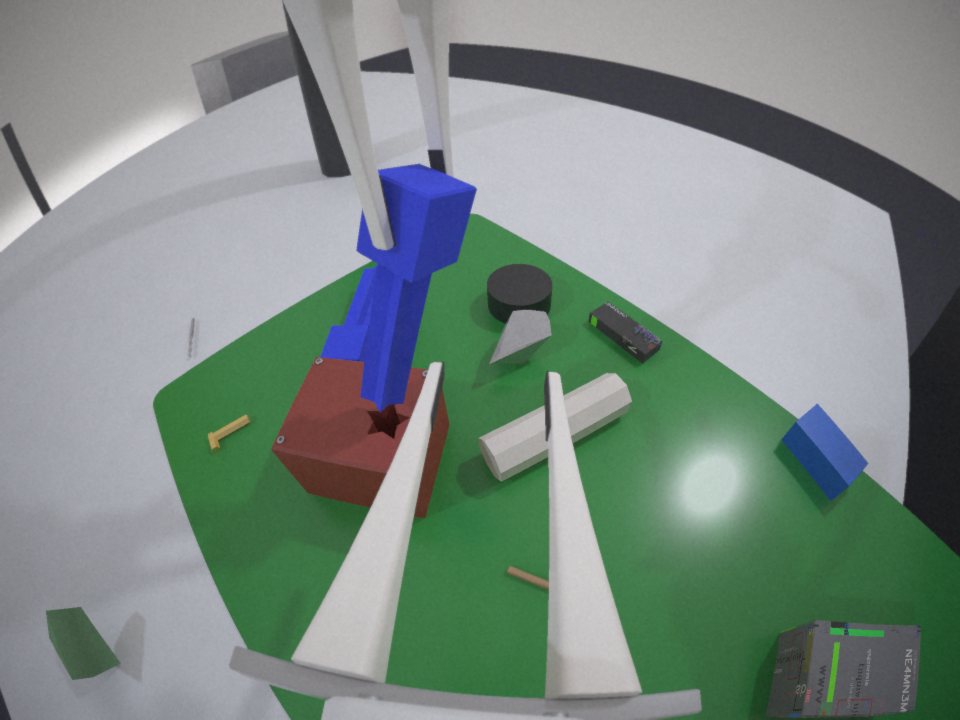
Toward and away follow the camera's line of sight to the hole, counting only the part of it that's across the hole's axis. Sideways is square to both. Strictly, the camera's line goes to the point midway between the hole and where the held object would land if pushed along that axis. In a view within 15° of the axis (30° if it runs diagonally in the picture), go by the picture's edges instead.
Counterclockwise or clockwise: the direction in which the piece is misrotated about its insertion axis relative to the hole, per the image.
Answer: clockwise
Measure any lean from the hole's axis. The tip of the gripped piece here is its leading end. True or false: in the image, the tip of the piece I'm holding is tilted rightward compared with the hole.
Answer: False
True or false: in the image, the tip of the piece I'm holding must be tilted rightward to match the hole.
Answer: True
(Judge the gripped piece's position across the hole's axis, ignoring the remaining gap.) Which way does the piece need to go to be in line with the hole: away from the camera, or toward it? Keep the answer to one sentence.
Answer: It needs to go toward the camera.
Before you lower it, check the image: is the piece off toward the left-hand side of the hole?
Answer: No
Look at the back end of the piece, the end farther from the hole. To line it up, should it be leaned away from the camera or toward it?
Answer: Toward it
